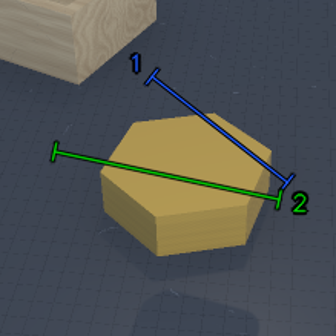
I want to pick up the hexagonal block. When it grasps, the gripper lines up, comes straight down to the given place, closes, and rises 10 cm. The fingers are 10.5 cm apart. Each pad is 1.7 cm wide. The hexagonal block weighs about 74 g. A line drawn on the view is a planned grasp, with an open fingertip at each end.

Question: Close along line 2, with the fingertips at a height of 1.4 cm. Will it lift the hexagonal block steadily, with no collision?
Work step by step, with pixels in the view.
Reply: Open fingertips: (54, 151) and (279, 199)
Way in: clear.
The fingers overlap it by 0.9 cm from their tips.
Width at the pads: 6.4 cm
Once gripped, the pads press on it head-on.
Weight: about 74 g
Center of mass: (187, 181), 0.2 cm horizontally from the middle of where it's gripped
The pads can hold that.
Answer: Yes
